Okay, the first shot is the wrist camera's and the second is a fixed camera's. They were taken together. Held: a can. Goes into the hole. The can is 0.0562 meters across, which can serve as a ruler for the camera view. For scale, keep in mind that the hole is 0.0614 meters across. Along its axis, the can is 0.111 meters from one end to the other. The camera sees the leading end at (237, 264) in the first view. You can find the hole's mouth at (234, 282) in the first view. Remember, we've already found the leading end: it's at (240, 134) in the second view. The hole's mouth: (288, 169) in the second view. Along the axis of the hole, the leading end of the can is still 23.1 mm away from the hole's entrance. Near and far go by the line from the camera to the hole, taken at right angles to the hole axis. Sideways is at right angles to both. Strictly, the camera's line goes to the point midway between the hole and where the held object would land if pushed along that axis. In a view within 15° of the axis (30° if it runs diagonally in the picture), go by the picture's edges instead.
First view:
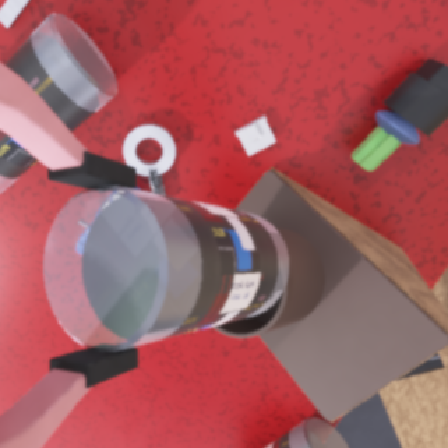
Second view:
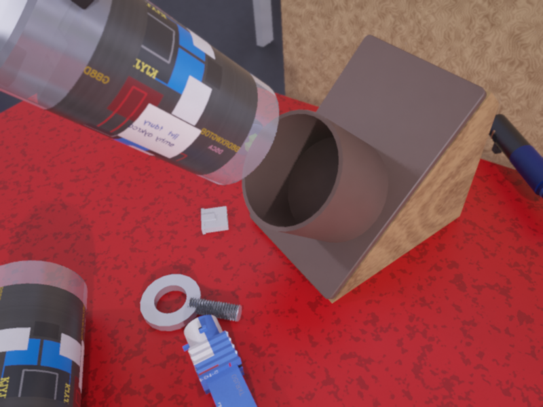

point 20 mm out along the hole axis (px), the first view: (214, 285)
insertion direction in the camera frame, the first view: [0.72, -0.04, 0.69]
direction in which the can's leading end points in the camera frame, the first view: [0.63, 0.01, 0.77]
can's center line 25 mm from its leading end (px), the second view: (202, 113)
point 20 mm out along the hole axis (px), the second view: (263, 160)
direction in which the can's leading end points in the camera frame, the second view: [0.66, 0.29, 0.69]
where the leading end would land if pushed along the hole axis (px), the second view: (268, 146)
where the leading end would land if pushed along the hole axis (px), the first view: (258, 262)

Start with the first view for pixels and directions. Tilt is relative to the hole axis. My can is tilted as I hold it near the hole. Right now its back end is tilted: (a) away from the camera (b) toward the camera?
b

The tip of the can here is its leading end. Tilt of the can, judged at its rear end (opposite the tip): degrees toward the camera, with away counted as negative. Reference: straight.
8°

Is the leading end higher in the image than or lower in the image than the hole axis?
higher

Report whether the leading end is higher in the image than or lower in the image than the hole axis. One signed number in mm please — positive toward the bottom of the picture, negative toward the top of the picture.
-10

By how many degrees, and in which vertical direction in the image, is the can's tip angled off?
2° down

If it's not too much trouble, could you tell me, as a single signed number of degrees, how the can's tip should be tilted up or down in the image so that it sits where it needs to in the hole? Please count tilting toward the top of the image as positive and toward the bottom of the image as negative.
+2°

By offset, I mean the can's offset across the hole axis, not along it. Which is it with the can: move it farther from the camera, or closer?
Move it farther from the camera, 18 mm.

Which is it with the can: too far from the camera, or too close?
Too close to the camera, 18 mm.
